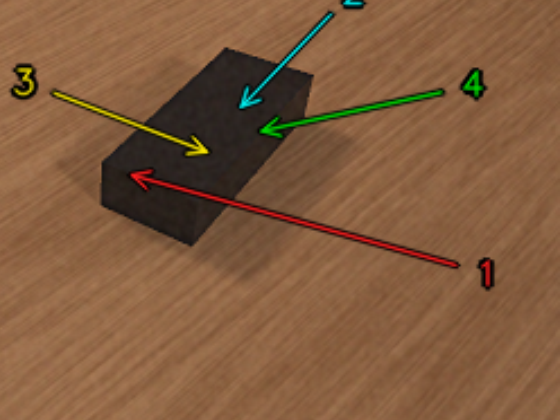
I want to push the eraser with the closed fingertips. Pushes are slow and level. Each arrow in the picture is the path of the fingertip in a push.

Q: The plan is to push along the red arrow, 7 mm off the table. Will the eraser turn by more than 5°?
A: Yes
